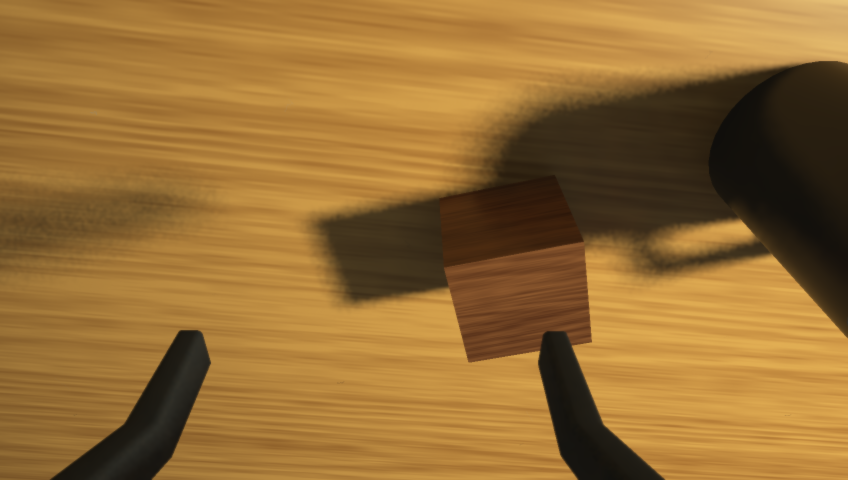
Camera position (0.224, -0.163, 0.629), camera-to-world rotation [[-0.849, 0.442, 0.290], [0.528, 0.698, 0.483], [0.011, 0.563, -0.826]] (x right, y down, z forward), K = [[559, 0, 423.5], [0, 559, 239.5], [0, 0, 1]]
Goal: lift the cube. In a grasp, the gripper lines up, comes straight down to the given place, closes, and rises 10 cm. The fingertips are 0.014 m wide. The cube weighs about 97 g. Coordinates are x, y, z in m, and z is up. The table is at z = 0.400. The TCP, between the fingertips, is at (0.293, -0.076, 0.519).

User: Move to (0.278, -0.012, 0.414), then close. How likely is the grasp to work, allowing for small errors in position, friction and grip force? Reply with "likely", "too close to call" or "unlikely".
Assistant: likely
